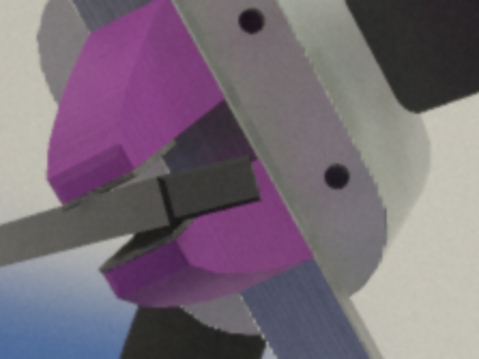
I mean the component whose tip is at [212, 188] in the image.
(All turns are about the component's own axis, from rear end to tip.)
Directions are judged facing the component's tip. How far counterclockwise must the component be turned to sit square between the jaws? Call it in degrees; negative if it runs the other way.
16
